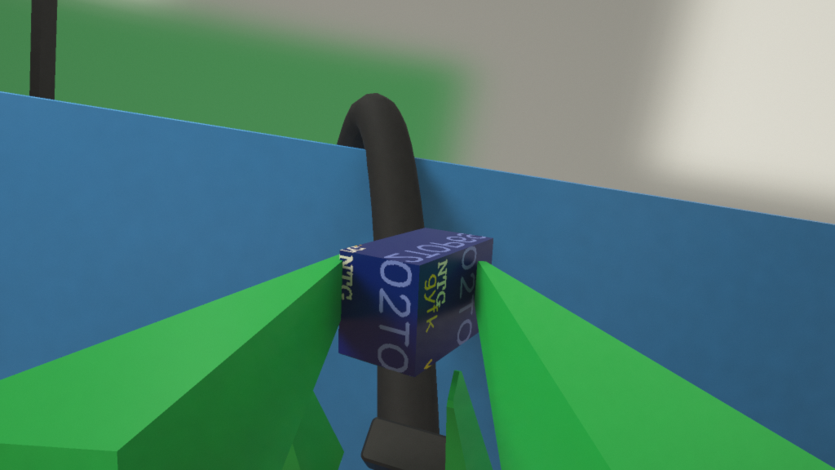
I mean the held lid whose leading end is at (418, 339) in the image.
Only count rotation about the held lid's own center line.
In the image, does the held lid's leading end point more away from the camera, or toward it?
Away
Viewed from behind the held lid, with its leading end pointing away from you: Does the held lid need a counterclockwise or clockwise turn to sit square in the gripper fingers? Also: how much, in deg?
Counterclockwise, 30°
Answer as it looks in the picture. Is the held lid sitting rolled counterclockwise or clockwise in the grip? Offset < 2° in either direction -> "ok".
Clockwise
